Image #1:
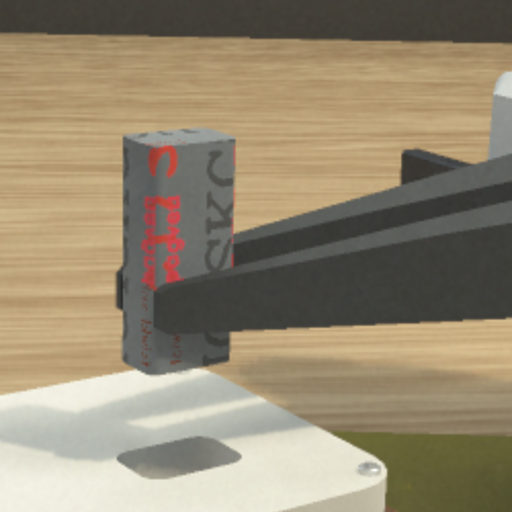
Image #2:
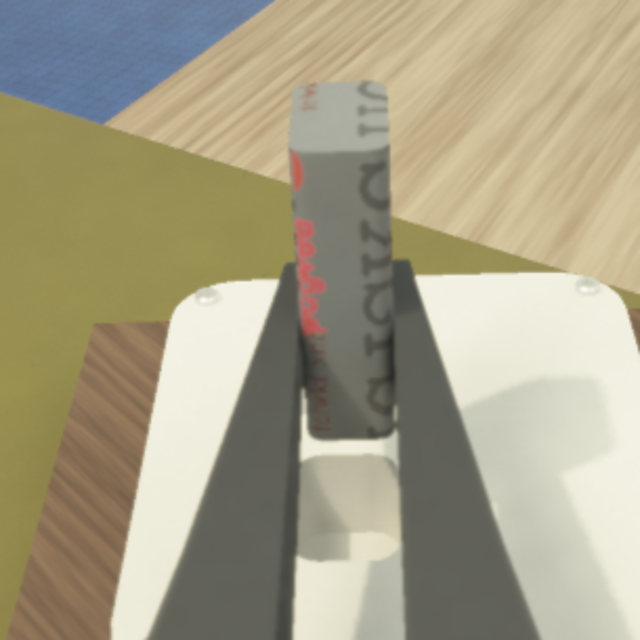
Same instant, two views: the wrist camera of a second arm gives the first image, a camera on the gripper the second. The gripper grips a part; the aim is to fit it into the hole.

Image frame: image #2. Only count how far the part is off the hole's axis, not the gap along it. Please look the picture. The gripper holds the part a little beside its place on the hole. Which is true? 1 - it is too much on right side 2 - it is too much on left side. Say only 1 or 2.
1
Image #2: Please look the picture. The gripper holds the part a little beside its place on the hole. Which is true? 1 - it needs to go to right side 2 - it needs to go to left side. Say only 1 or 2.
2
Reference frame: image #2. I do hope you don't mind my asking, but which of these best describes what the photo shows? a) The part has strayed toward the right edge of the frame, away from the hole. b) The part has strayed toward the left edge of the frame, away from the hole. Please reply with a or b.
a
